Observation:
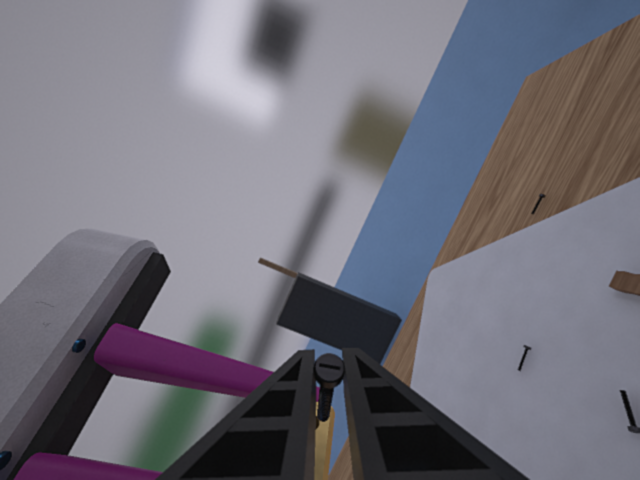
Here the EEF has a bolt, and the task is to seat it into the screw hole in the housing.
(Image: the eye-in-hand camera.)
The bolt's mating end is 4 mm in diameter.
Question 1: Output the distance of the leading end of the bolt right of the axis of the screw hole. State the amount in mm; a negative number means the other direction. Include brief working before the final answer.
Tip at (323,415), screw hole at (312,422)
Gap along the axis ≈ 19.1 mm
Pushed straight in, it lands at (322,425)
Its miss has a component of 9.6 px right
Scale that way ≈ 2.8 px/mm
Offset = 9.6 / 2.8 = 3.4 mm
Answer: 3.4
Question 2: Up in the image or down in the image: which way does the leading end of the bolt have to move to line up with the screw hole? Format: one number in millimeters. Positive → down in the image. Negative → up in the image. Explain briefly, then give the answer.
Tip at (323,415), screw hole at (312,422)
Gap along the axis ≈ 19.1 mm
Pushed straight in, it lands at (322,425)
Its miss has a component of 2.8 px down in the image
Scale that way ≈ 3.28 px/mm
Offset = 2.8 / 3.28 = 0.9 mm
Answer: -0.9
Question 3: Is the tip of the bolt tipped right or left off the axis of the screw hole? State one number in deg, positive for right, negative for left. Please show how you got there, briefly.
Tip at (323,415)
20 mm back along its center line: (327,384)
If it were straight, that would be at (324,400)
The difference has a component of 3.2 px right
At about 3.87 px/mm, that's 3.2 / 3.87 = 0.8 mm
Its back end leans asin(0.8 / 20) = 2° that way, so its tip points left
Answer: -2
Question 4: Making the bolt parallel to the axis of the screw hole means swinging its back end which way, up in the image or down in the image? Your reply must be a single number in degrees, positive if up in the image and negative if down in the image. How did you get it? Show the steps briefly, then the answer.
Tip at (323,415)
20 mm back along its center line: (327,384)
If it were straight, that would be at (324,400)
The difference has a component of 15.9 px up in the image
At about 4.27 px/mm, that's 15.9 / 4.27 = 3.7 mm
Its back end leans asin(3.7 / 20) = 11° that way, so its tip points down in the image
Answer: -11
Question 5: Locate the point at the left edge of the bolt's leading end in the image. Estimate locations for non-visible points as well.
(316,415)
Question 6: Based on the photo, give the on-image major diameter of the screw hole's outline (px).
16 px
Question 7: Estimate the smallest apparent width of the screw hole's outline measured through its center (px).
14 px
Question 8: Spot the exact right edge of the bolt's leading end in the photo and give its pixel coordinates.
(329,415)
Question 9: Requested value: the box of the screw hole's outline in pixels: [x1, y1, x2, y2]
[305, 414, 319, 430]
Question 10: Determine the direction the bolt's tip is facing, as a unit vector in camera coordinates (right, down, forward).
[-0.05, 0.78, 0.63]
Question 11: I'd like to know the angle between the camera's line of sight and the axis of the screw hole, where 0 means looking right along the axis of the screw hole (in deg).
8 degrees
